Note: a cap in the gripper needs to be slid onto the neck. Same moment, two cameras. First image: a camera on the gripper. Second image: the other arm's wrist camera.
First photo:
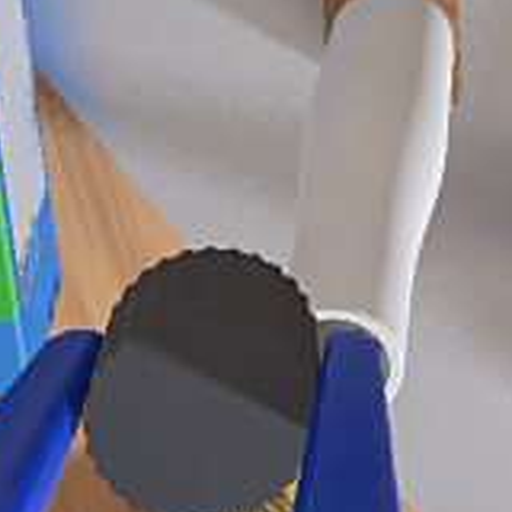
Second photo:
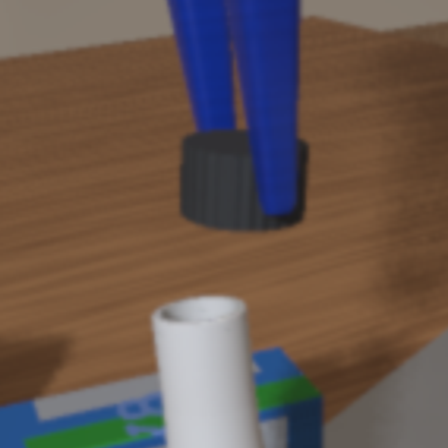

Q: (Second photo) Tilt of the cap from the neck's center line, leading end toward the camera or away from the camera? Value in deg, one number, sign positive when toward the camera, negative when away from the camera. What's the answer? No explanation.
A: -6
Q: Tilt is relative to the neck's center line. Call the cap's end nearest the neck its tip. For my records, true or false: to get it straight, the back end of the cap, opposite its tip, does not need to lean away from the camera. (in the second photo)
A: False
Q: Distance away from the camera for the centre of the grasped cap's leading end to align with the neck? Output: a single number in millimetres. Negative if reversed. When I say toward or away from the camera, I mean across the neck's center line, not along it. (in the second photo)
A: -13
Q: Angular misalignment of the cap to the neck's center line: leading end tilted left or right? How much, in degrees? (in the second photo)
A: left, 8°
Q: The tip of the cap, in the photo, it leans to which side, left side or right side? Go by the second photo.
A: left
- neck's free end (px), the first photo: (335, 366)
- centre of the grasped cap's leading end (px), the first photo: (212, 344)
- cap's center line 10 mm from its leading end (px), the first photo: (203, 409)
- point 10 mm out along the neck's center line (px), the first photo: (322, 435)
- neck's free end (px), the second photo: (199, 309)
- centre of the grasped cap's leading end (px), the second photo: (242, 213)
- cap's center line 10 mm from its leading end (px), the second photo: (244, 152)
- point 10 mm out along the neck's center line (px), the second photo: (191, 244)
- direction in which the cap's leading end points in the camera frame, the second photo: [-0.04, 0.94, 0.33]
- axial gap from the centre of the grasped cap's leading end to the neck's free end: 11 mm
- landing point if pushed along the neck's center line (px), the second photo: (249, 282)
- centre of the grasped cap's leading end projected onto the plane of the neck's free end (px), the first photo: (236, 271)
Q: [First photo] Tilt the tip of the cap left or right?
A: Right
